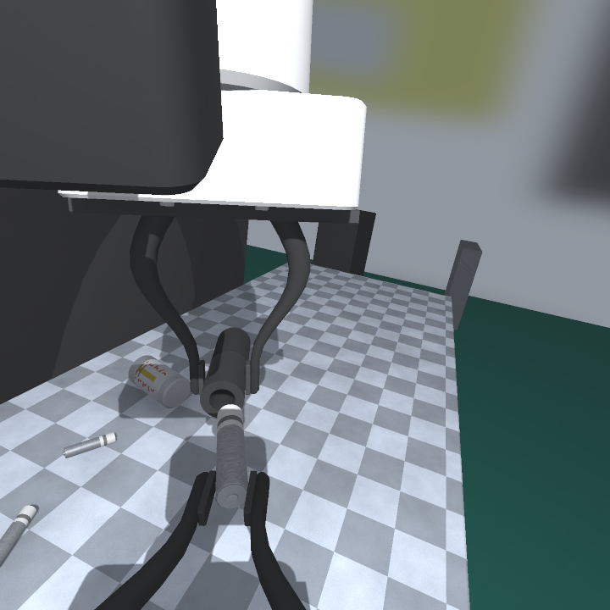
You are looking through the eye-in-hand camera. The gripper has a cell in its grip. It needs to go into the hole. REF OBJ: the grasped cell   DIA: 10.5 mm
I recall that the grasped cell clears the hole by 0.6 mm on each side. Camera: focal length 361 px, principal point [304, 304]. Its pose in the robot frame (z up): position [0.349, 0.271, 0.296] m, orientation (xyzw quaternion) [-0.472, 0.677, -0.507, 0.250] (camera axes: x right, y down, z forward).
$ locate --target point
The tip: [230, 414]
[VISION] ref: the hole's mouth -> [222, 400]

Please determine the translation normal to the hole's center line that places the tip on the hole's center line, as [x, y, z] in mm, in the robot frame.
[1.6, 4.2, -0.5]
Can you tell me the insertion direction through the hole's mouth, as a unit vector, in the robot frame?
[0.94, -0.35, -0.04]
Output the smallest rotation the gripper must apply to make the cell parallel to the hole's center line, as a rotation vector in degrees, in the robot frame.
[-1, -2, -6]
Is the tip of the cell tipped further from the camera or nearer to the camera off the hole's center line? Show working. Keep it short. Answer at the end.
Tip at [230, 414]
30 mm back along its center line: [231, 464]
If it were straight, that would be at [221, 467]
The difference has a component of 2.9 px nearer to the camera
At about 2.27 px/mm, that's 2.9 / 2.27 = 1.3 mm
Its back end leans asin(1.3 / 30) = 2° that way, so its tip points further from the camera
Answer: Further
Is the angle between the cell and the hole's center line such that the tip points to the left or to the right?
Left
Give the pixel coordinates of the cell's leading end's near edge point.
[231, 404]
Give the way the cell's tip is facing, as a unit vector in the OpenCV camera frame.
[-0.21, -0.31, 0.93]
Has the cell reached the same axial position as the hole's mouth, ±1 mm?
No
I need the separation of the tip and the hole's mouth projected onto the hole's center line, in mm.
10.7 mm
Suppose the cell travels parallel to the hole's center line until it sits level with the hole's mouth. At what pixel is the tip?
[232, 399]
